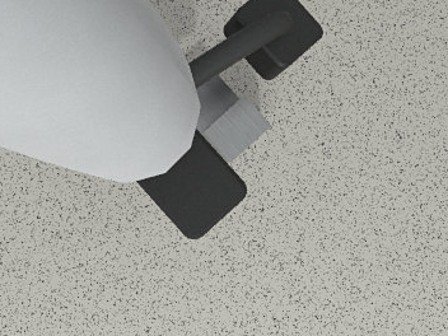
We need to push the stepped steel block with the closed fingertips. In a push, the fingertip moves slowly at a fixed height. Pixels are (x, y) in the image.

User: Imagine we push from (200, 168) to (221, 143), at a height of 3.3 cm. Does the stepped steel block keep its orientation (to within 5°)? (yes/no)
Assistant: no
